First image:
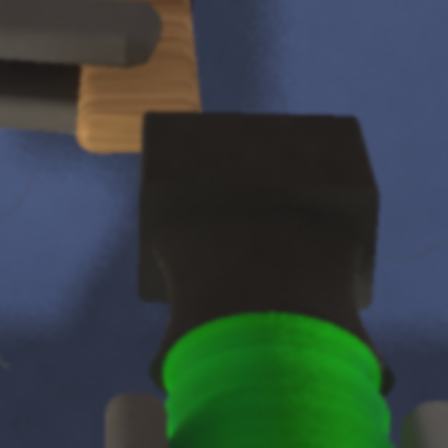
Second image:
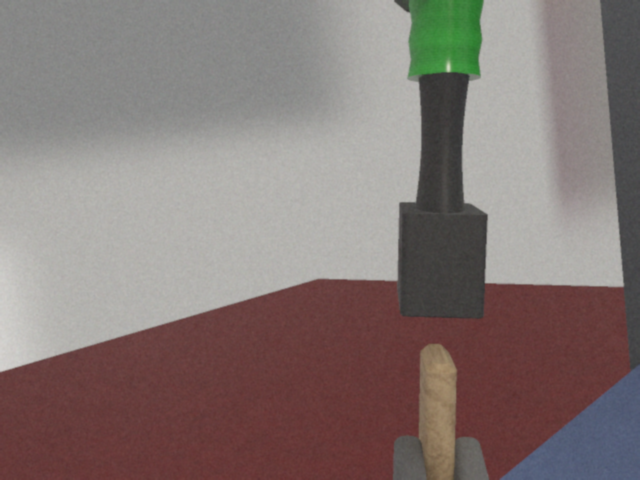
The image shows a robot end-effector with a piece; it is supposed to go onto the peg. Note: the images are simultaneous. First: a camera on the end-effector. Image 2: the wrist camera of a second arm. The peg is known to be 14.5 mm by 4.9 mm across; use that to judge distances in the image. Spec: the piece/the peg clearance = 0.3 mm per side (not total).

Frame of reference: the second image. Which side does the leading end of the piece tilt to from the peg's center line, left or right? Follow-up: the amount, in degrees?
left, 1 deg
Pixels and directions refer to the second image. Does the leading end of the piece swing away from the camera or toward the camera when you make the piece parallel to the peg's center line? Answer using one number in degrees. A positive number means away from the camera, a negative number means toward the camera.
-1
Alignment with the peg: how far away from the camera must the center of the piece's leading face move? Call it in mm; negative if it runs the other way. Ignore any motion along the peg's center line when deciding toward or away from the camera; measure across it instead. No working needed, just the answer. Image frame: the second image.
-11.8
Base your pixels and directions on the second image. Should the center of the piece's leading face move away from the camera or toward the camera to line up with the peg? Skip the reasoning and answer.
toward
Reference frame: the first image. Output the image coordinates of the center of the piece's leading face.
[247, 168]
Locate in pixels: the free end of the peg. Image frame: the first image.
[139, 137]
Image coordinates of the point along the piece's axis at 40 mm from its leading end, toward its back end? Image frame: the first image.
[271, 378]
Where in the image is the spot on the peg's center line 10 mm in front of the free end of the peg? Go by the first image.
[140, 176]
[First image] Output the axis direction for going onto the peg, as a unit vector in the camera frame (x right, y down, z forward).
[0.07, -0.34, 0.94]
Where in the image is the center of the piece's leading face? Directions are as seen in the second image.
[436, 302]
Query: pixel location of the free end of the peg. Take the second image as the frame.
[437, 353]
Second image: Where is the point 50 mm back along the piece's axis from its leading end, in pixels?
[445, 17]
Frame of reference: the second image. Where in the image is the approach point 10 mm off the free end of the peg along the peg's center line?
[439, 293]
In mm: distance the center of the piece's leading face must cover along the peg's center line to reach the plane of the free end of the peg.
6.2 mm
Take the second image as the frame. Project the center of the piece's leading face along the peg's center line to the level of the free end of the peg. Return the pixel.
[435, 335]
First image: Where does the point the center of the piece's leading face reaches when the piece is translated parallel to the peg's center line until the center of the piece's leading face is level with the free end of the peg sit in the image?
[244, 144]
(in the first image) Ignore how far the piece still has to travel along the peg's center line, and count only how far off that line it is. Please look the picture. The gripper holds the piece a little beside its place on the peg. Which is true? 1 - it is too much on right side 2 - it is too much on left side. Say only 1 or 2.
1
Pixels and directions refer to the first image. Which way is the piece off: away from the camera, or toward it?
away
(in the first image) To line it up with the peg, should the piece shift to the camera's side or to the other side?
the camera's side
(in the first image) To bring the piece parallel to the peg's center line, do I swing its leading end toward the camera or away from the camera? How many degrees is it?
0 deg
